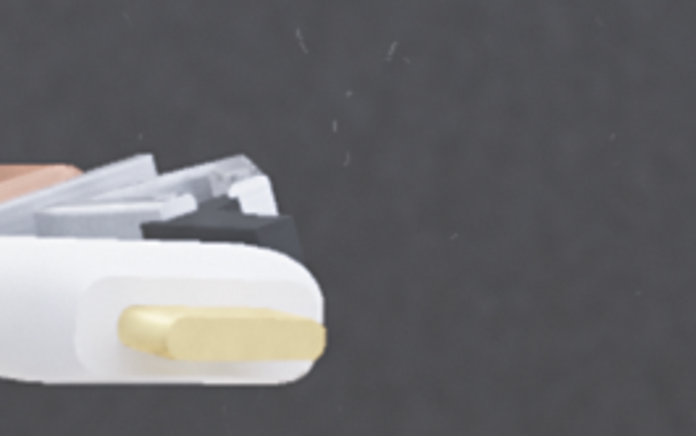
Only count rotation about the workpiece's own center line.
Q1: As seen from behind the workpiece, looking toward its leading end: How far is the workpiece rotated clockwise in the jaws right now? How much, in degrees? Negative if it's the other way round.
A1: -19

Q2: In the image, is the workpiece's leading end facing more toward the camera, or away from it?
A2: Toward
